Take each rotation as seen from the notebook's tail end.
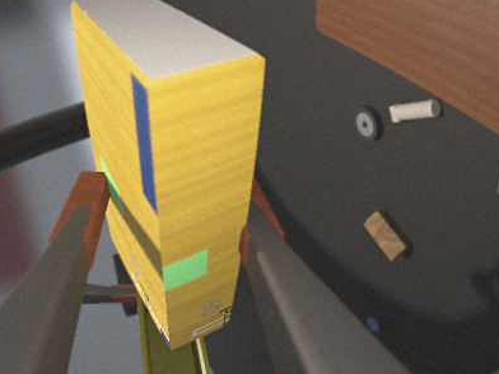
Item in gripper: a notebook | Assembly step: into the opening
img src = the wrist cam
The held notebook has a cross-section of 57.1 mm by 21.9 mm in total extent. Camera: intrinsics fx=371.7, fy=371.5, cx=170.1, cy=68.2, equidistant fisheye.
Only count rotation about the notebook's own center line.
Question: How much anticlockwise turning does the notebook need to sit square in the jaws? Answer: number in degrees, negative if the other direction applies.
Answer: -24
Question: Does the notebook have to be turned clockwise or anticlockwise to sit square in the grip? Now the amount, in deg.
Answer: 24° clockwise
